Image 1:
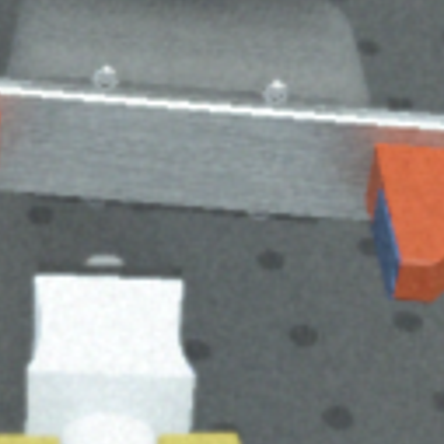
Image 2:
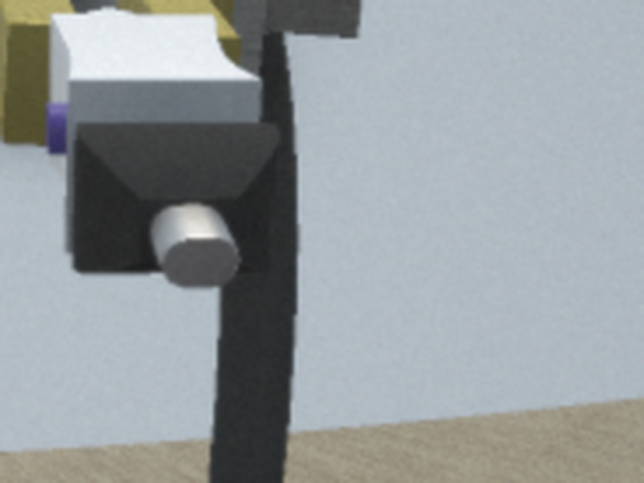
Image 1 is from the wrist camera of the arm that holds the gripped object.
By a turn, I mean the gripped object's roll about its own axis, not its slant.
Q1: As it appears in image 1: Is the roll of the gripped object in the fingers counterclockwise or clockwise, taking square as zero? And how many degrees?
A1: 3 deg clockwise
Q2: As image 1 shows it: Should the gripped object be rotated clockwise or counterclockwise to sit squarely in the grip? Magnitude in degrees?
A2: 3 deg counterclockwise
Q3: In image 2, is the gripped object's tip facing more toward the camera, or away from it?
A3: toward
